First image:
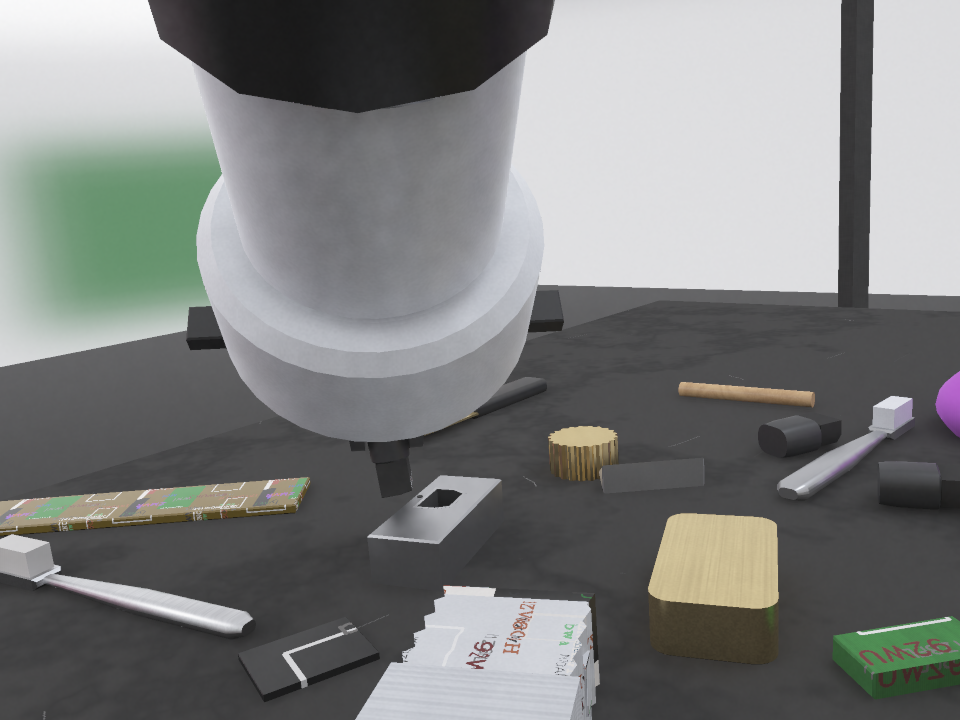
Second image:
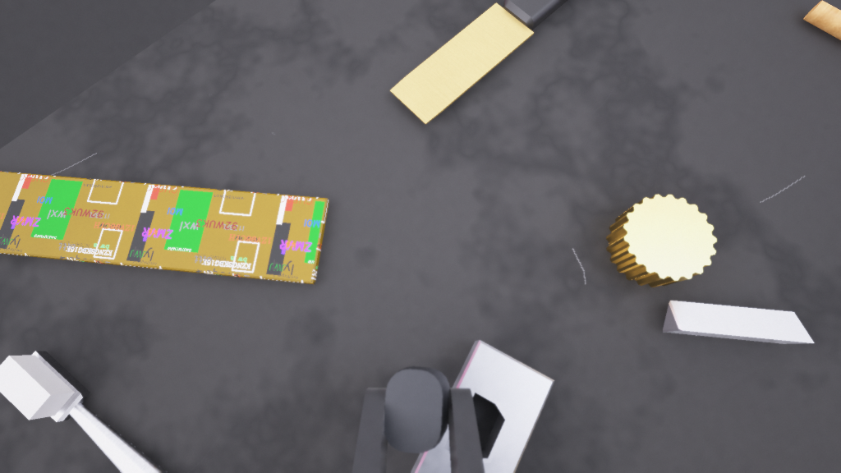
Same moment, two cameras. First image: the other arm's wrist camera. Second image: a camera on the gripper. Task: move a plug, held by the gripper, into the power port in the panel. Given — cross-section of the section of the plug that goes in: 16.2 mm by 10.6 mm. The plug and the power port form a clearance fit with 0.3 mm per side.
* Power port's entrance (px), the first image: (441, 498)
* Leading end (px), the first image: (397, 488)
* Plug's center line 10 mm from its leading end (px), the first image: (392, 461)
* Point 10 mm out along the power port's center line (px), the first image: (439, 471)
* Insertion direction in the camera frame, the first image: [0.08, 0.98, 0.21]
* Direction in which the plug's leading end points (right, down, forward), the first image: [0.17, 0.97, 0.17]
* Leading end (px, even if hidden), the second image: (428, 400)
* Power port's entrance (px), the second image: (479, 428)
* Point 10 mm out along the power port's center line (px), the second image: (483, 435)
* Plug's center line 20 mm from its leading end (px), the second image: (419, 406)
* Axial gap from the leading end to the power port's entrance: 2.7 mm
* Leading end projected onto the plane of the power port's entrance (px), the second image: (428, 399)
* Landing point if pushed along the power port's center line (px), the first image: (398, 495)

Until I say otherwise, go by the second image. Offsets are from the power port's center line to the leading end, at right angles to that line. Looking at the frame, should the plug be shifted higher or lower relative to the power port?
Lower

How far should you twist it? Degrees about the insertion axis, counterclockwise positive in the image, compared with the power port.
-25

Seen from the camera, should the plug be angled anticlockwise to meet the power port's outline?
No

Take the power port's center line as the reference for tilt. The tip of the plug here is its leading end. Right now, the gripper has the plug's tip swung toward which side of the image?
Right

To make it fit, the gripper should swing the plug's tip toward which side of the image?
Left

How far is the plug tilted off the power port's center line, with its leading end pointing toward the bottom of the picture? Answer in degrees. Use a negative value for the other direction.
+3

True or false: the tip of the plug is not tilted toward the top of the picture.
True

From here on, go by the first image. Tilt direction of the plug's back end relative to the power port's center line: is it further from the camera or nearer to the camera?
Further

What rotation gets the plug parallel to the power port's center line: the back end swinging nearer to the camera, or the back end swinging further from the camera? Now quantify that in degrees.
3 degrees nearer
